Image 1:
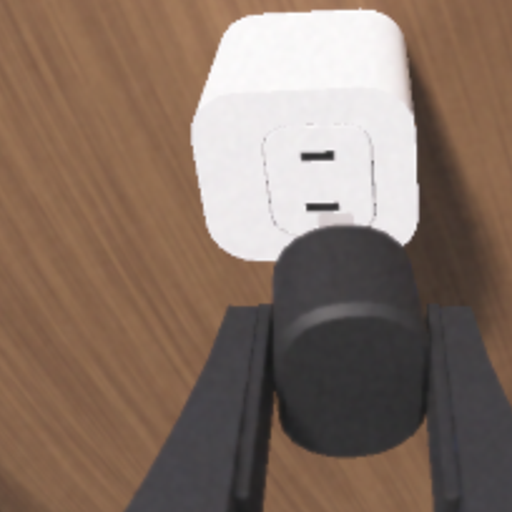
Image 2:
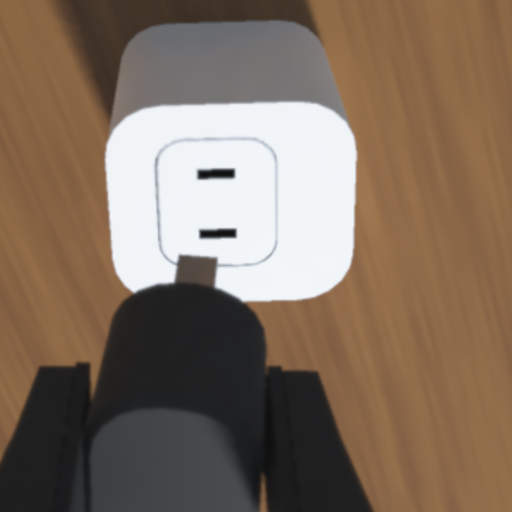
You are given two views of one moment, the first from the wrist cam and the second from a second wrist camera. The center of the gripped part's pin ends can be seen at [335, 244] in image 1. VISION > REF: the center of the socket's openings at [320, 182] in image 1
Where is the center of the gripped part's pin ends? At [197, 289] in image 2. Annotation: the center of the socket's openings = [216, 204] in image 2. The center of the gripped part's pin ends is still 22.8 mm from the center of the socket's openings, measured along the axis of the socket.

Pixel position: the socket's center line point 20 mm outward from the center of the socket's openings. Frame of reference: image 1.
[315, 242]

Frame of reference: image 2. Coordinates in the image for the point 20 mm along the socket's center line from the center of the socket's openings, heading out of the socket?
[220, 271]

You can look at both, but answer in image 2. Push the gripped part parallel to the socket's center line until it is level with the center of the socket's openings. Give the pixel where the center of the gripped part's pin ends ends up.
[196, 211]

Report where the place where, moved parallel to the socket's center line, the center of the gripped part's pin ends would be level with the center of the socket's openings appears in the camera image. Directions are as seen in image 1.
[338, 176]

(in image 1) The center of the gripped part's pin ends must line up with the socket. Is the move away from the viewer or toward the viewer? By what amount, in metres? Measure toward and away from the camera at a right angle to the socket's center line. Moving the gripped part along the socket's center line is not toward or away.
0.0018 m away

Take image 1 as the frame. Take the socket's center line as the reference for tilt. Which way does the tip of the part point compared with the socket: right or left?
Left

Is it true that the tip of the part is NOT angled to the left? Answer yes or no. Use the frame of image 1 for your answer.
no

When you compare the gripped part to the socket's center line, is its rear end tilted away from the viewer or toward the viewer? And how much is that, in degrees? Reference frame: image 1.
3.4° toward

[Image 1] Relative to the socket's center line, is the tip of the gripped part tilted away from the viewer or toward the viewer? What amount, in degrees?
3.4° away

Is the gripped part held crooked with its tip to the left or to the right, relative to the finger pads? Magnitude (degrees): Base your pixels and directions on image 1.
5.4° left

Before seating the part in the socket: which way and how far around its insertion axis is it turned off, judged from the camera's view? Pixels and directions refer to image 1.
clockwise 3.3°
